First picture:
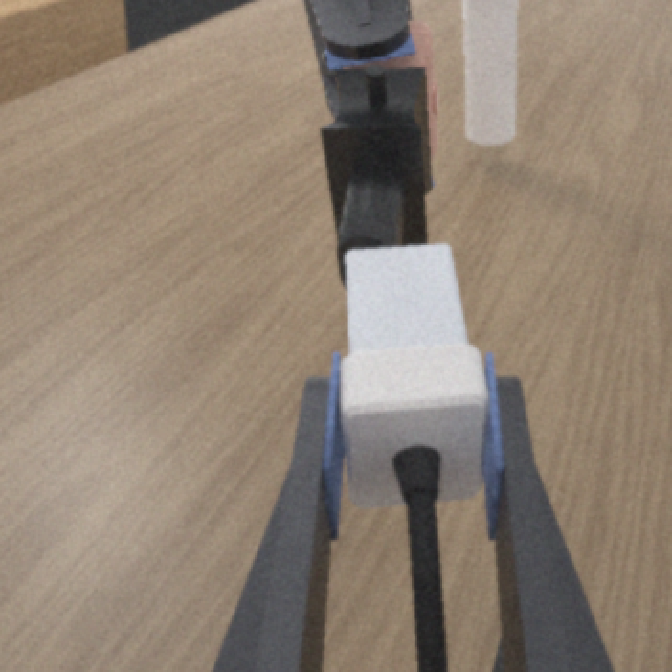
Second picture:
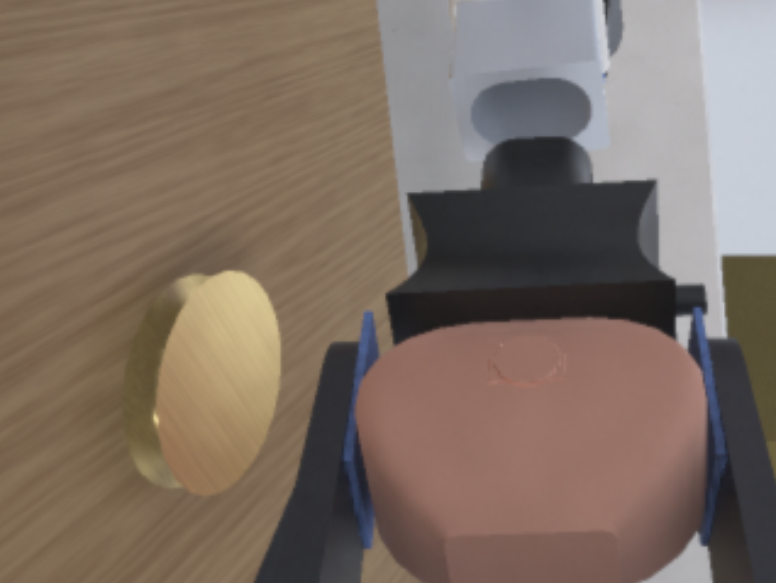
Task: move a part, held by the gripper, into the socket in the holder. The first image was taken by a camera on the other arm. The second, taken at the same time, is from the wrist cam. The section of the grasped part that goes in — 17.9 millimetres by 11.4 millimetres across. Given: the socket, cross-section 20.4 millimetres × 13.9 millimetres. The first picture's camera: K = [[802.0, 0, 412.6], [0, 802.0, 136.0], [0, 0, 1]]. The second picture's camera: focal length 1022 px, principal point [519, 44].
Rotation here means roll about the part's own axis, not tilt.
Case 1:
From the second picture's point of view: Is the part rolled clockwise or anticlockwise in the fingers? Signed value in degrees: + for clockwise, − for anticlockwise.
-4
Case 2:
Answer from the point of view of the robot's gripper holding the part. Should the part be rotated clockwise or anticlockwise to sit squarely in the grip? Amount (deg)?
Clockwise, 4 degrees
